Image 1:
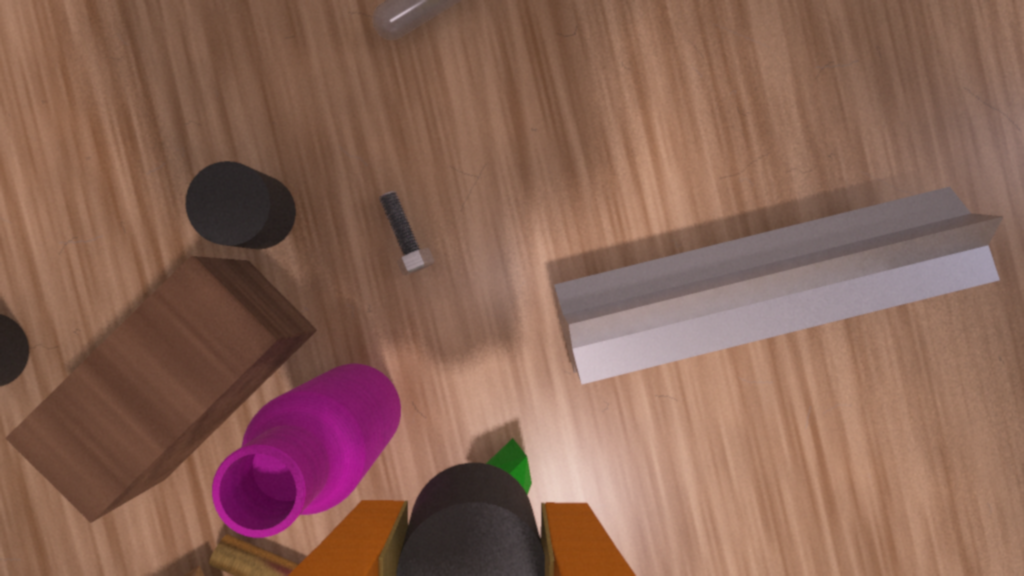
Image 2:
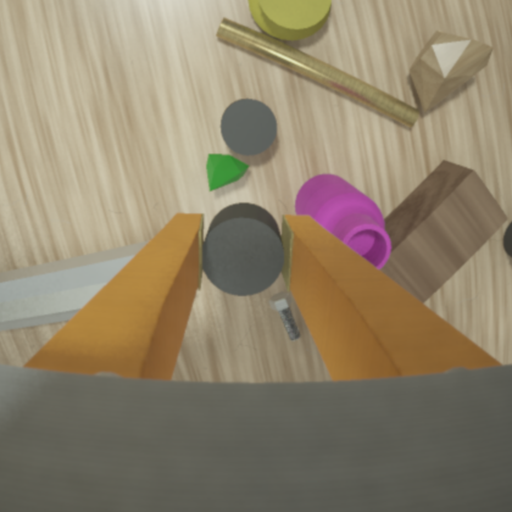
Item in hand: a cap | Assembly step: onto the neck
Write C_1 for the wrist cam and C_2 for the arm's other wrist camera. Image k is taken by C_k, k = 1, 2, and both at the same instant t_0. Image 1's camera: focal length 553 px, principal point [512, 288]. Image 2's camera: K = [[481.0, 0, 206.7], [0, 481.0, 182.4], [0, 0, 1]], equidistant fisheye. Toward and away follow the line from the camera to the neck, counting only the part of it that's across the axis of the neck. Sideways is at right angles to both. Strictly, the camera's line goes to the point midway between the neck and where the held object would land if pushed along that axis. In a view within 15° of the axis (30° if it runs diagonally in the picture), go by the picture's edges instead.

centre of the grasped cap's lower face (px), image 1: [472, 523]
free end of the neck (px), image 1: [257, 491]
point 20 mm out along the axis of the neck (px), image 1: [200, 540]
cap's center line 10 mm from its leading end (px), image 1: [472, 548]
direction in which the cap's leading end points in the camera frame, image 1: [-0.07, -0.01, 1.00]
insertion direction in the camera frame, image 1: [-0.01, -0.01, 1.00]
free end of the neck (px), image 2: [366, 250]
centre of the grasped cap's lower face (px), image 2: [243, 237]
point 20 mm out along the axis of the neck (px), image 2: [384, 271]
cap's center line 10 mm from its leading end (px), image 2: [243, 247]
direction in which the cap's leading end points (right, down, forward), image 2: [0.09, -0.18, 0.98]
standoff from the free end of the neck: 1.9 mm
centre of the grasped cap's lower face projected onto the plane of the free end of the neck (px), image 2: [243, 236]
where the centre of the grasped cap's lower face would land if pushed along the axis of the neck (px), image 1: [473, 518]
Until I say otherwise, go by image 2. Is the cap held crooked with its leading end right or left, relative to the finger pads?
right
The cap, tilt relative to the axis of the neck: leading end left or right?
right
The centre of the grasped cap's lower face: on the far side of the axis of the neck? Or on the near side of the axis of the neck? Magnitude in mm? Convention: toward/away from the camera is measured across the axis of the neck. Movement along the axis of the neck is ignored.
25.6 mm to the near side
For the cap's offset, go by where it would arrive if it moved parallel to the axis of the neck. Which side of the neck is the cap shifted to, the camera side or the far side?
The camera side, 25.6 mm.
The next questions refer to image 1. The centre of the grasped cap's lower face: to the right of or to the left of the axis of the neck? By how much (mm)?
41.8 mm right
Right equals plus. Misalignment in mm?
41.8 mm
